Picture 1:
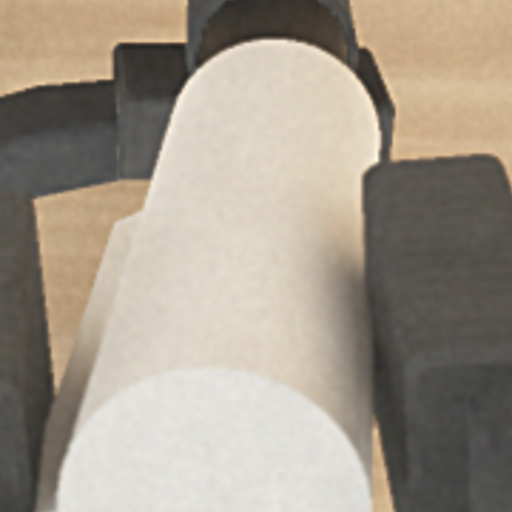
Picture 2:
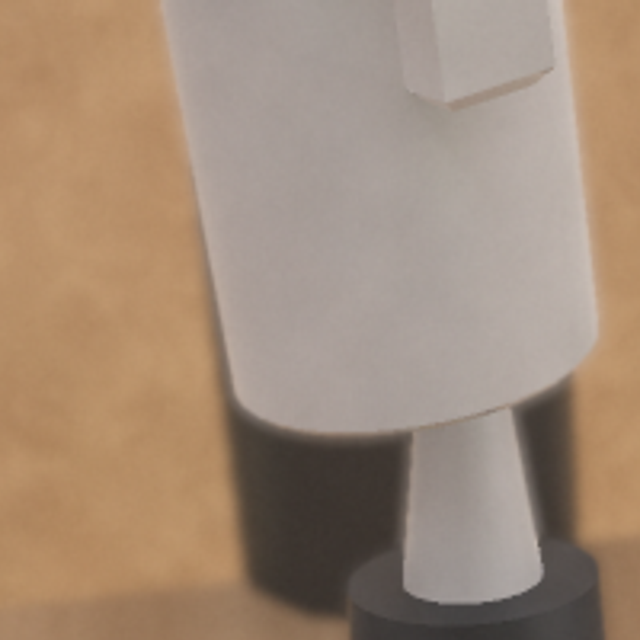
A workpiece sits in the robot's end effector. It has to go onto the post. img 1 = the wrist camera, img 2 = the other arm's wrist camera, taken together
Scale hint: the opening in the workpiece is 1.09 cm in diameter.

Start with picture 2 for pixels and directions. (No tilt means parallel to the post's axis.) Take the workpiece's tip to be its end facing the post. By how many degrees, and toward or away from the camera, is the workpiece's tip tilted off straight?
4.7 degrees, away from the camera.

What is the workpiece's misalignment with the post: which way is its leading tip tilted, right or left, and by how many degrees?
Right, 4.4 degrees

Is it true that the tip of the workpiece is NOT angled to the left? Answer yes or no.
yes

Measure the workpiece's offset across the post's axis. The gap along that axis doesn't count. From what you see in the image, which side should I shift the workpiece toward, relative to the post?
The right

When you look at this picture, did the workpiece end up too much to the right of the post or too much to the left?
left

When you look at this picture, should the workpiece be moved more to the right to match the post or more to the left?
right
